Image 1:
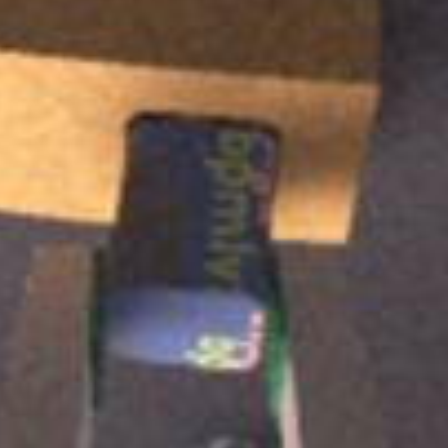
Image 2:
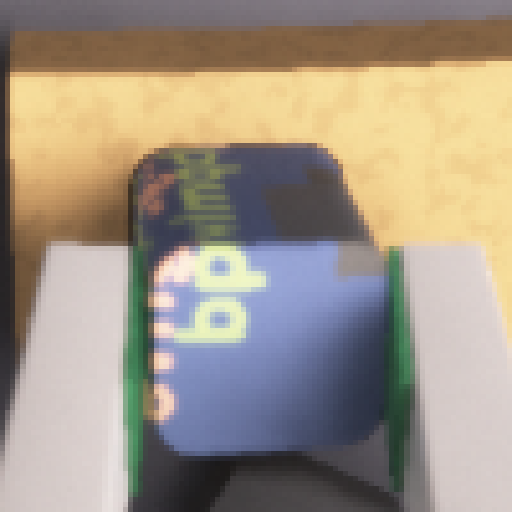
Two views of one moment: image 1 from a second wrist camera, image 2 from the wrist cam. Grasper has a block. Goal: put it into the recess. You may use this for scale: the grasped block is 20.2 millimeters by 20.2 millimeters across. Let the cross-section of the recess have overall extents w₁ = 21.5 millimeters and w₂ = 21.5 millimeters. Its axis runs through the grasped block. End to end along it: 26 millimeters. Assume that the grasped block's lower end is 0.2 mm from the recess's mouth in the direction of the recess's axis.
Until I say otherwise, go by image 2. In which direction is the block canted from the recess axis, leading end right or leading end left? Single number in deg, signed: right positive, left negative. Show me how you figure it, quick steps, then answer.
Leading end at [237, 239]
20 mm back along its center line: [262, 321]
If it were straight, that would be at [262, 321]
The difference has a component of 0.1 px left
At about 11.32 px/mm, that's 0.1 / 11.32 = 0.0 mm
Its back end leans asin(0.0 / 20) = 0° that way
=> 0
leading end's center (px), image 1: [201, 165]
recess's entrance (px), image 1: [202, 161]
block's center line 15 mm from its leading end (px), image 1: [191, 255]
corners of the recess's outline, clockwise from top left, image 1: [123, 106], [285, 120], [273, 210], [126, 197]
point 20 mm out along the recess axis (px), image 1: [187, 284]
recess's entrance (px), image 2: [236, 244]
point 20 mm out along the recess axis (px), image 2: [262, 327]
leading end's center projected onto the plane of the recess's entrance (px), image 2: [236, 238]
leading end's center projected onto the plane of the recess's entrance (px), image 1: [202, 164]
